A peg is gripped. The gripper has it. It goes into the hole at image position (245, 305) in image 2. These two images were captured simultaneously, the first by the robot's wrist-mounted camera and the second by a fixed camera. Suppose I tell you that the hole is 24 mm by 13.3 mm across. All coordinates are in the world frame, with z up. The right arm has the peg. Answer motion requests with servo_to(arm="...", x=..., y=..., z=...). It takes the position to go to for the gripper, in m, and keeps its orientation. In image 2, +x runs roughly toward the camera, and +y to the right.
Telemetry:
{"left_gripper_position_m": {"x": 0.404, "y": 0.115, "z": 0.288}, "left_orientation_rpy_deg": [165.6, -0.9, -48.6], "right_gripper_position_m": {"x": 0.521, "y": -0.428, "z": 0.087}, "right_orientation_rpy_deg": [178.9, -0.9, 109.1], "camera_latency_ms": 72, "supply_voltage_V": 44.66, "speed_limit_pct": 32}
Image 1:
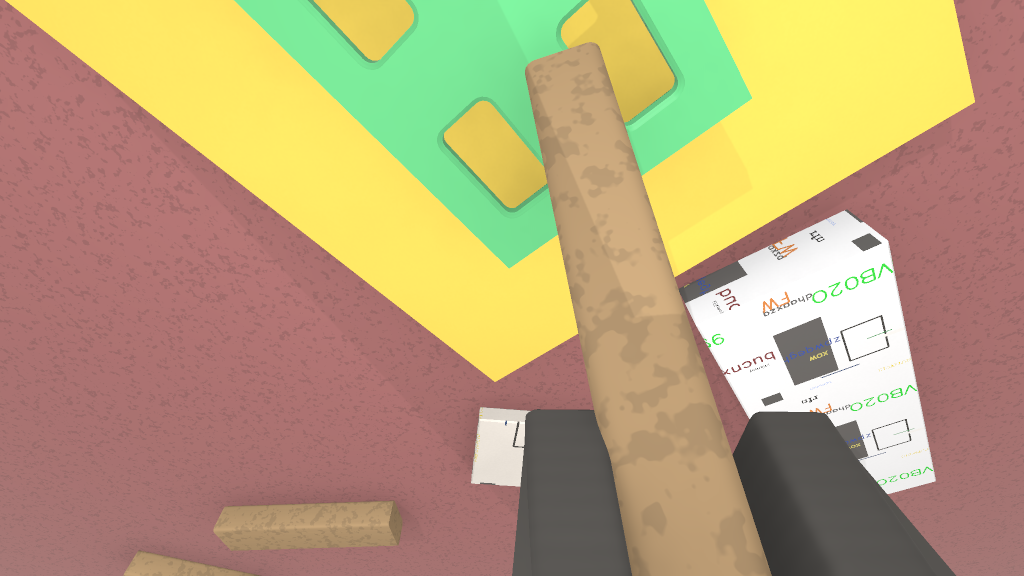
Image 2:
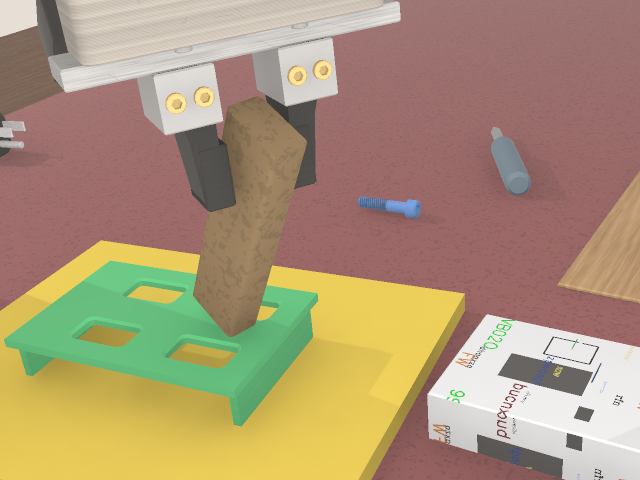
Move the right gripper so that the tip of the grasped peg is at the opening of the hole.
servo_to(arm="right", x=0.511, y=-0.421, z=0.081)
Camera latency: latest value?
72 ms
